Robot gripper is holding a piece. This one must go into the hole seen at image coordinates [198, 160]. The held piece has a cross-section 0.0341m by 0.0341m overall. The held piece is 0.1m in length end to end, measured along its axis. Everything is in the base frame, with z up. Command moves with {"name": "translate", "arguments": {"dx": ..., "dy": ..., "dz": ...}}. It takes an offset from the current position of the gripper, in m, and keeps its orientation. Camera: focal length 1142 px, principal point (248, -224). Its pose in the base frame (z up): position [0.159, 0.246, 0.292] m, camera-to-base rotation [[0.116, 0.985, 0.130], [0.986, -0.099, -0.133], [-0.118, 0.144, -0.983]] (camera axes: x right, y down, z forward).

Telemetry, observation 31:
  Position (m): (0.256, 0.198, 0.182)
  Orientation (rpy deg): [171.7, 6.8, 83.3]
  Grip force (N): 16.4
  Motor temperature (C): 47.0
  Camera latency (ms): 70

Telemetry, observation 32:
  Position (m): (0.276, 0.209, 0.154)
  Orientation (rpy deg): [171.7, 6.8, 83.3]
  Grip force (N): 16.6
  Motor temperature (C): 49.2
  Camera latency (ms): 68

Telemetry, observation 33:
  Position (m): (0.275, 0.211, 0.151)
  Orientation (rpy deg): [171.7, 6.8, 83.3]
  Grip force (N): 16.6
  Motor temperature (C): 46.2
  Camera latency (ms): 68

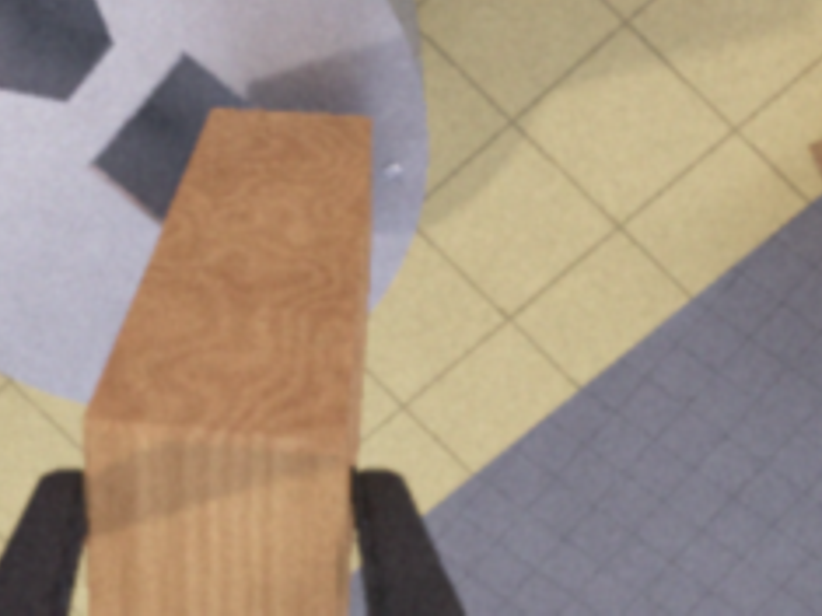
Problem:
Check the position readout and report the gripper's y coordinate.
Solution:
0.211 m

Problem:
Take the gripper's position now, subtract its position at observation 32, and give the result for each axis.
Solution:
(-0.001, 0.002, -0.003)

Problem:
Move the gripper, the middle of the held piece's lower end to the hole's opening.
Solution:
{"name": "translate", "arguments": {"dx": -0.003, "dy": -0.022, "dz": -0.009}}

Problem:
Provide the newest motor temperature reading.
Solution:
46.2 C
